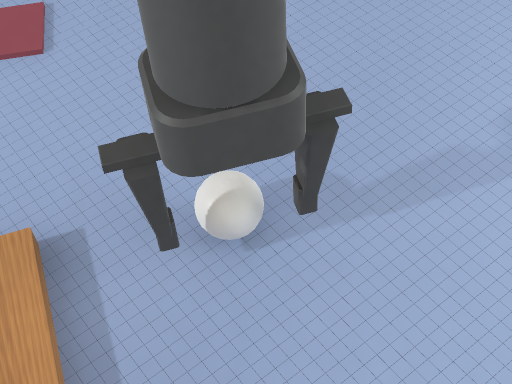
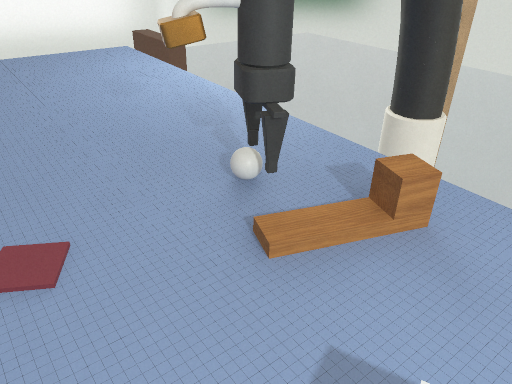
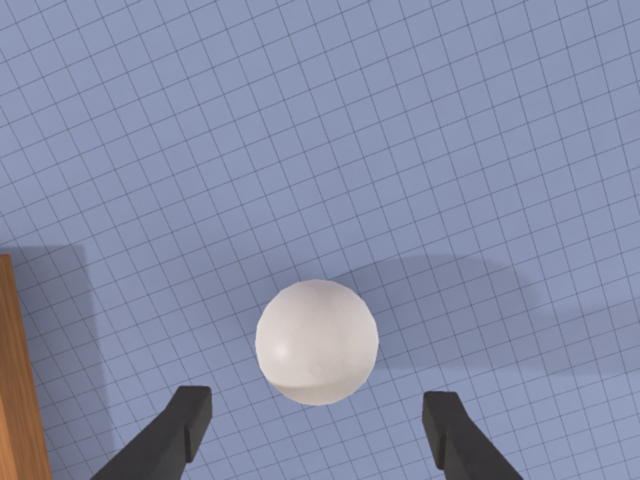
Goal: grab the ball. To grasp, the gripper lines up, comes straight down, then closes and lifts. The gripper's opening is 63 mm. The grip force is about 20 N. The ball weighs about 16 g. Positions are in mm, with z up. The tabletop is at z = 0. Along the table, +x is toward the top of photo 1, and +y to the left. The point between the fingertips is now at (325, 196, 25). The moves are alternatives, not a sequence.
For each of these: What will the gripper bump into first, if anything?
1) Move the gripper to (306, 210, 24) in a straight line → Nothing
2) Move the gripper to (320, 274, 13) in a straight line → The ball
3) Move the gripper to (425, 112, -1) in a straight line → The ball
